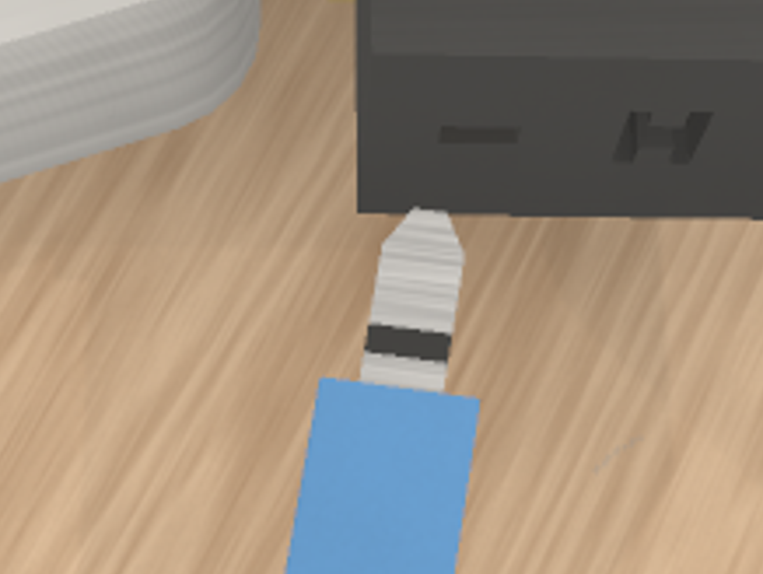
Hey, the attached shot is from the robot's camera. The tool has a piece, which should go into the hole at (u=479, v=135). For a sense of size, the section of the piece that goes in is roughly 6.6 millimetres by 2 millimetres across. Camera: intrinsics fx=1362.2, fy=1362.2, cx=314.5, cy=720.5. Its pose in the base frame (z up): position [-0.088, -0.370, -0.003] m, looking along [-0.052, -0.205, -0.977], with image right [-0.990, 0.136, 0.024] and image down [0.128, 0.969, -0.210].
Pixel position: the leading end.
(429, 213)
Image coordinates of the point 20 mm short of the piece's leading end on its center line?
(392, 440)
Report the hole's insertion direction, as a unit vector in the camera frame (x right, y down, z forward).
[0.00, -0.98, 0.21]
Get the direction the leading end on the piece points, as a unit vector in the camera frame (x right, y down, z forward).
[0.16, -0.96, 0.21]
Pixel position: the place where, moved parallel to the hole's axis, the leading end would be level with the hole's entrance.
(427, 105)
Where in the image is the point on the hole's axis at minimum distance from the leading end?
(482, 239)
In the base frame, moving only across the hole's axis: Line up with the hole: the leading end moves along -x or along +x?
-x
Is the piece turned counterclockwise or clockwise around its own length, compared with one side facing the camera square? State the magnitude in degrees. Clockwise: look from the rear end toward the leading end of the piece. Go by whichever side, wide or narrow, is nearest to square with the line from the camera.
2° counterclockwise
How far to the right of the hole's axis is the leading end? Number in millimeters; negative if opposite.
-4.2
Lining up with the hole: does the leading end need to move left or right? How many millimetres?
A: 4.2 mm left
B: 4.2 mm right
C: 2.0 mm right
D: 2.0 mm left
B
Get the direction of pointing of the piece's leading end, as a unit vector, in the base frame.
[-0.30, -0.96, 0.00]
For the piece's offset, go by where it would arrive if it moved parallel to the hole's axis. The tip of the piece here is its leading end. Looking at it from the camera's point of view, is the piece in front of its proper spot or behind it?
front
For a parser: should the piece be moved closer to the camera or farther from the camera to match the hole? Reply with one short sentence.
It should be moved farther from the camera.
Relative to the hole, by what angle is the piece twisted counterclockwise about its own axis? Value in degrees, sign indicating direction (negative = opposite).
3
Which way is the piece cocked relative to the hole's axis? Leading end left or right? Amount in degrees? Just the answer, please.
9° right
